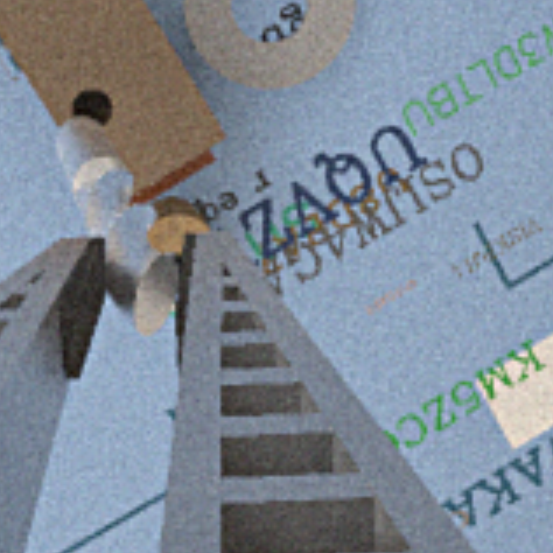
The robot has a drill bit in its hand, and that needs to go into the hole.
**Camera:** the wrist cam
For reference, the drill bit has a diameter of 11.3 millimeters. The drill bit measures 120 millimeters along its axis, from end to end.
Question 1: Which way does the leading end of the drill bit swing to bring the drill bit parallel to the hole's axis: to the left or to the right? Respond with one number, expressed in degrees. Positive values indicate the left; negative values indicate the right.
-6

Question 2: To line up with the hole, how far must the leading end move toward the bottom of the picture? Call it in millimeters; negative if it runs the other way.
4.8
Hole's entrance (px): [92, 109]
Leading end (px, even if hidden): [80, 140]
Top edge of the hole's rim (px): [91, 88]
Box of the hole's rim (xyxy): [71, 88, 112, 129]
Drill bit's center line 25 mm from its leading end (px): [89, 160]
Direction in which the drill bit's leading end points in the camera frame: [-0.24, -0.34, 0.91]
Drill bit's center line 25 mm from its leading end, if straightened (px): [78, 162]
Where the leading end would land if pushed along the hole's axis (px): [85, 93]
